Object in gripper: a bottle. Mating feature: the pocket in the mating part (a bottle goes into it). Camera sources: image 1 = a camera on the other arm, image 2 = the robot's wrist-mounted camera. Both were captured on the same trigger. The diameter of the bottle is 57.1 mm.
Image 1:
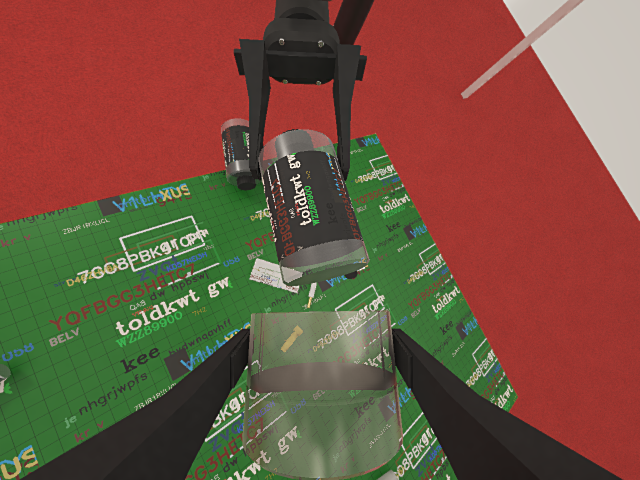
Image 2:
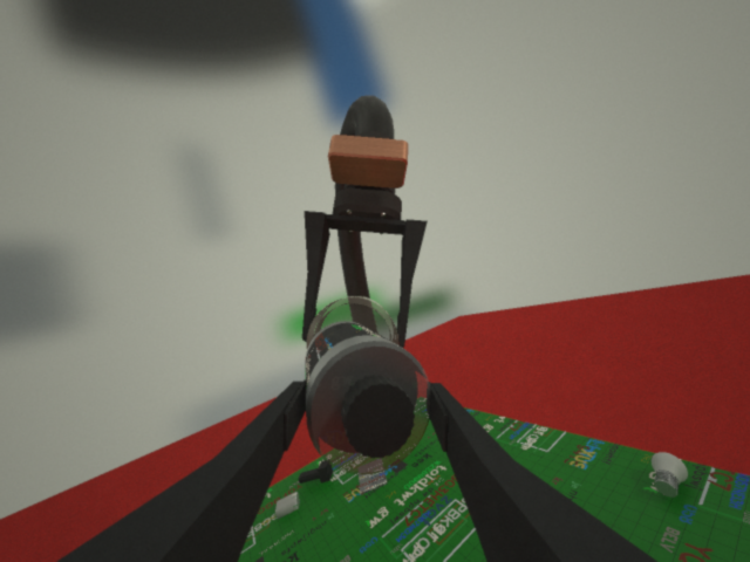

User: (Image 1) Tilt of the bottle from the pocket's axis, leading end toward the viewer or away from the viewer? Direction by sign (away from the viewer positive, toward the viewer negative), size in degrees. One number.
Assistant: 1
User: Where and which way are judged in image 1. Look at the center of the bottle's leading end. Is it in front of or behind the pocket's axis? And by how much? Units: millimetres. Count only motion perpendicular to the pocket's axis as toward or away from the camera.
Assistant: behind, 7.9 mm
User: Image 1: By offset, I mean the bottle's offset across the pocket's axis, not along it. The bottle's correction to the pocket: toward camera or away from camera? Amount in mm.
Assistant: Toward camera, 7.9 mm.
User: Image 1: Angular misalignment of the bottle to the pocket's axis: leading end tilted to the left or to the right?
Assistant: right
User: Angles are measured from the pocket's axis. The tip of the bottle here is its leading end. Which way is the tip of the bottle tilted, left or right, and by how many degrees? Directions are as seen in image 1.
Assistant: Right, 13 degrees
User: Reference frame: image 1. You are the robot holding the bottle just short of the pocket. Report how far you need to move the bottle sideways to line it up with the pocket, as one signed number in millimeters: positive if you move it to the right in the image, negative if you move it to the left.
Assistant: -4.6 mm
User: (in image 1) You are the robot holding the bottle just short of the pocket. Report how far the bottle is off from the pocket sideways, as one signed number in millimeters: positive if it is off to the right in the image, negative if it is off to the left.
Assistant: +4.6 mm
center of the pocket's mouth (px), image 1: [320, 312]
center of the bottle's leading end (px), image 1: [327, 275]
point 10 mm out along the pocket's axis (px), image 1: [320, 294]
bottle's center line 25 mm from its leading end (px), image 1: [318, 239]
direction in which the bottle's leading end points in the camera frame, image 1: [0.24, 0.92, -0.29]
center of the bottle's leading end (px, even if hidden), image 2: [343, 358]
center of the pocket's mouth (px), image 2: [352, 343]
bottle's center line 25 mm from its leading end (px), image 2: [349, 367]
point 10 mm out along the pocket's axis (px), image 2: [352, 345]
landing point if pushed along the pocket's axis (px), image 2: [346, 352]
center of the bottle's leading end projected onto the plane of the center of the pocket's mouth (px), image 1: [328, 312]
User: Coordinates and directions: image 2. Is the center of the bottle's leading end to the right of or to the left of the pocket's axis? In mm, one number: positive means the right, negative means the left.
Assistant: -5.3
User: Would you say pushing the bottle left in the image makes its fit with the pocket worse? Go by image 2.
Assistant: Yes
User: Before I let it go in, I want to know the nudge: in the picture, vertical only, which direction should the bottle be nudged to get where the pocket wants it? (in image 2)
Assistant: Up
